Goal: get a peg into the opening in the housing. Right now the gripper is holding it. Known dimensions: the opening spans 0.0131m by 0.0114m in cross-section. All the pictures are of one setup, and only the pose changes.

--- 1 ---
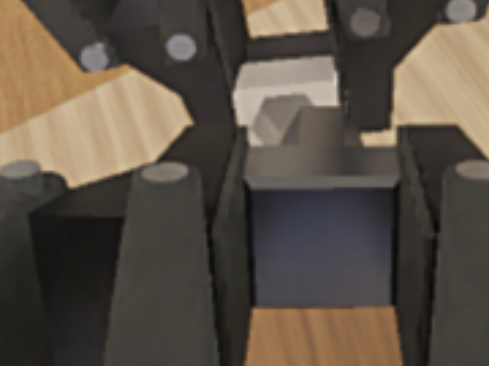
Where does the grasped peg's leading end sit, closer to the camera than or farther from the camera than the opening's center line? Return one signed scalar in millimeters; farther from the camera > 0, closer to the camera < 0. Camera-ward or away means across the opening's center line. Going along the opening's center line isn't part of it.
-1
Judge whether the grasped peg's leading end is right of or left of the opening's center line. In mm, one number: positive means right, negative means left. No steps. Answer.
5
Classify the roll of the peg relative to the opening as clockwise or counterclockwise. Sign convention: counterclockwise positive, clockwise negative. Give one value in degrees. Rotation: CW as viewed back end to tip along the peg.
-6
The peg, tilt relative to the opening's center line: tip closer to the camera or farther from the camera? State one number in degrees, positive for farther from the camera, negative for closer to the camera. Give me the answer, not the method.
8

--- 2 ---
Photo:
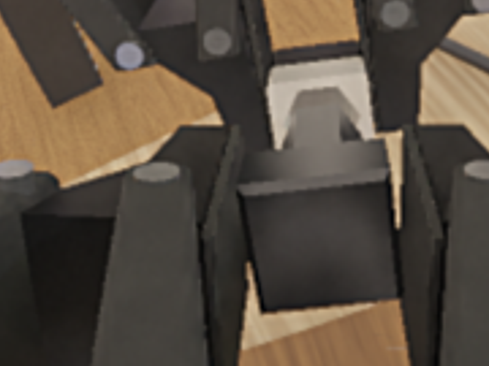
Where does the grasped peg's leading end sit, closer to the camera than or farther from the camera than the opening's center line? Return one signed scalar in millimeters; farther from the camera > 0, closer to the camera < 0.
0
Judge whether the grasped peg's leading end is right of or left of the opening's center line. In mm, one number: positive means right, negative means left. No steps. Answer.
0
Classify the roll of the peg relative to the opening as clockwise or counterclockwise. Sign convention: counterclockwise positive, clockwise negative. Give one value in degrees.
0
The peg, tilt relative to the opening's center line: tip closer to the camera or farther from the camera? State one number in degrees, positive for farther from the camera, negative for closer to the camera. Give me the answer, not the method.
0

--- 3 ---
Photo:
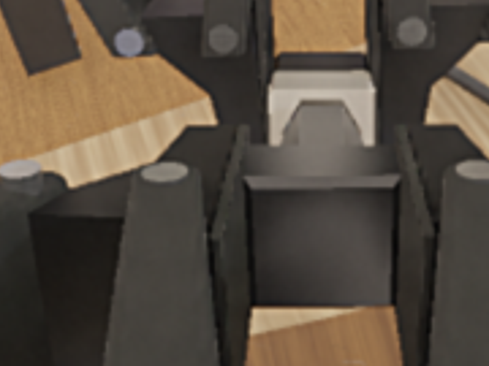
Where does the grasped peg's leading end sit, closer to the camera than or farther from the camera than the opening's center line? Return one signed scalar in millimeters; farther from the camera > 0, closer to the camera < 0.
0
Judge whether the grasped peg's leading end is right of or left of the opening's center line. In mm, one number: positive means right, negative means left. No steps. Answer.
0
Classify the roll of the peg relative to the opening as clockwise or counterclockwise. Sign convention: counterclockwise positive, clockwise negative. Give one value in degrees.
0
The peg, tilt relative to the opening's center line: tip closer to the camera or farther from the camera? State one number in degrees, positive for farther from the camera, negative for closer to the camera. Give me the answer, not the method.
0

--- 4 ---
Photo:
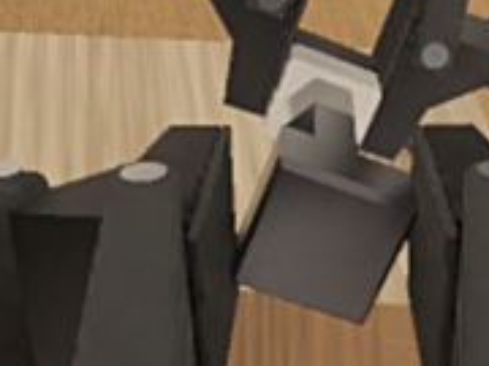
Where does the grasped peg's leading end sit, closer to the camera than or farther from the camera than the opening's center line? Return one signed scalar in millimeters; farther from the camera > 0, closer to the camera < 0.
0
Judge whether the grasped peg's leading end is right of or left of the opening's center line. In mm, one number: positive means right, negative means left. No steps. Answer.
0
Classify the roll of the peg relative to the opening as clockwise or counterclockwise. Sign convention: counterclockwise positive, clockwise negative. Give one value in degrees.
0
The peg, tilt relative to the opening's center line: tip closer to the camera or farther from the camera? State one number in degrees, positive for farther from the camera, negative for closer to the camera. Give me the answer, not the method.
0

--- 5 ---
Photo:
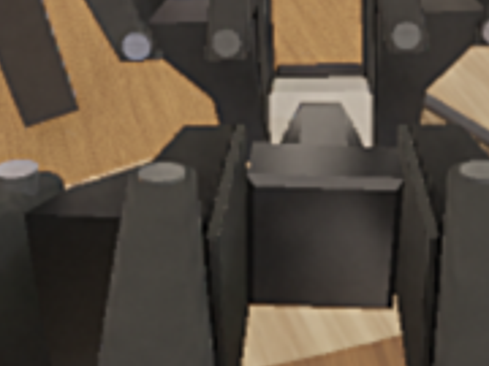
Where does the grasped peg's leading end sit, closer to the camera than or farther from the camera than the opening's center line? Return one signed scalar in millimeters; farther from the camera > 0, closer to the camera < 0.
-2
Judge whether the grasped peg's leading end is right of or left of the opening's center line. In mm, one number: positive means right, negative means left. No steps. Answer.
0
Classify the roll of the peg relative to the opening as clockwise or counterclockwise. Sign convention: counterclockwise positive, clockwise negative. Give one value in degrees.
-3
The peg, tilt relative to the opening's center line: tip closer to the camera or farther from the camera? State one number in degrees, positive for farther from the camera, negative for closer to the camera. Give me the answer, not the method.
-4

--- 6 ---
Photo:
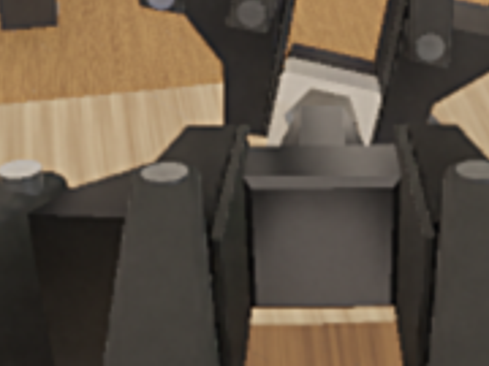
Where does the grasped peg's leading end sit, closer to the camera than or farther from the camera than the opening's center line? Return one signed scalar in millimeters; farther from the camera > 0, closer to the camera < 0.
0
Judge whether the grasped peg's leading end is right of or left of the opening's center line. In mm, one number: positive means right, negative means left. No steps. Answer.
0
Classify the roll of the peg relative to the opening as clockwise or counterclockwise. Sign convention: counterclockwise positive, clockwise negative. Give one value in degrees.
13
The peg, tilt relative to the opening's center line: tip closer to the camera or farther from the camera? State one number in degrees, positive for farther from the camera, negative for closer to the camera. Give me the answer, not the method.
-2

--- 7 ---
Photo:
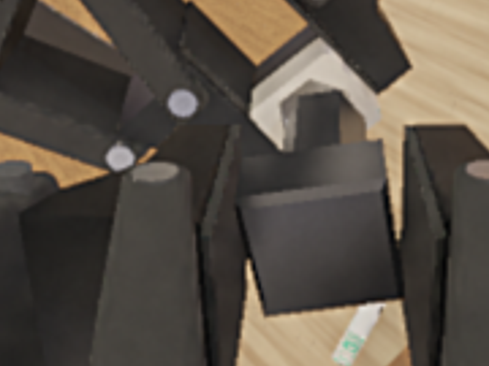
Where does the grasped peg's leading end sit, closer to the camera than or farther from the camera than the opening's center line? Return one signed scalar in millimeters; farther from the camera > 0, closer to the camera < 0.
-1
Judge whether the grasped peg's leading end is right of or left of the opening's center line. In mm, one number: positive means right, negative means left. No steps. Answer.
1
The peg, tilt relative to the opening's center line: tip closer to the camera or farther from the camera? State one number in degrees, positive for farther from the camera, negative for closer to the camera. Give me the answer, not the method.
-3

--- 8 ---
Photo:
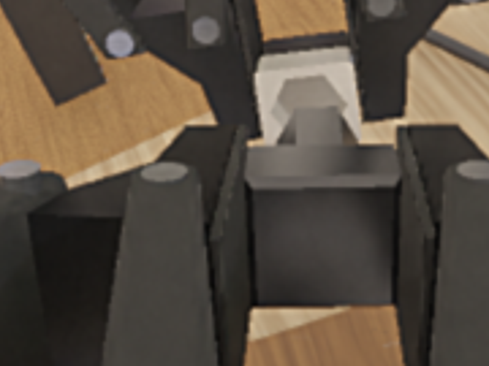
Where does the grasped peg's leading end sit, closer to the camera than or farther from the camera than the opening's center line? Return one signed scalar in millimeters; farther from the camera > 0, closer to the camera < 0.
1
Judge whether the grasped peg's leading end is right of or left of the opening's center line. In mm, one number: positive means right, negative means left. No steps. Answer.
1
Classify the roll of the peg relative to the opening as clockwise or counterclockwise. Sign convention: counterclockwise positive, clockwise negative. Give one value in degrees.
-7
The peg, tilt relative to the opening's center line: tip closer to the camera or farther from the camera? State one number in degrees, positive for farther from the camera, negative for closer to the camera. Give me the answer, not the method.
0
